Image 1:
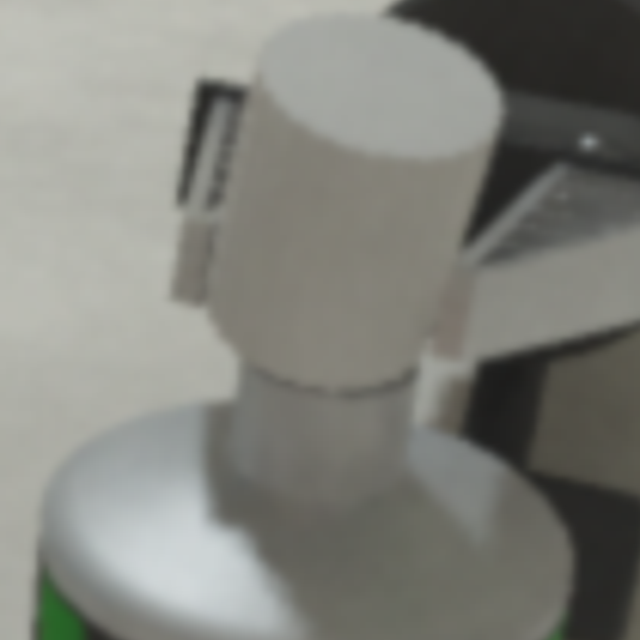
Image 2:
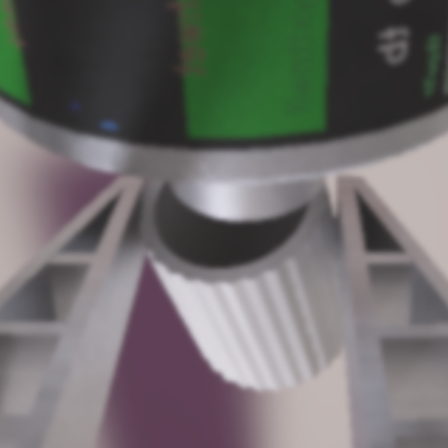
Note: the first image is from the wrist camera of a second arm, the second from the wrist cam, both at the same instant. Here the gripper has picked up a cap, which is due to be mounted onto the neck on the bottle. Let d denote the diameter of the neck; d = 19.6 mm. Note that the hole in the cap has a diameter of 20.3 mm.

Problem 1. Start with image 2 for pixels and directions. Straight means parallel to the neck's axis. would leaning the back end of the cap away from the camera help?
no
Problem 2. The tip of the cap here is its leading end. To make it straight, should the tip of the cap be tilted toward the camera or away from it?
The tip should be tilted 14° away from the camera.
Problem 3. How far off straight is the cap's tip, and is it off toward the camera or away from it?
14°, toward the camera
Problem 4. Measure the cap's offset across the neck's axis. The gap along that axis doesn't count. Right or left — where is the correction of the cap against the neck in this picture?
Right
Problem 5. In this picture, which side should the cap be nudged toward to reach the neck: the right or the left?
It should be nudged toward the right.
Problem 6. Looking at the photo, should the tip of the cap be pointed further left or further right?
It should be pointed further right.
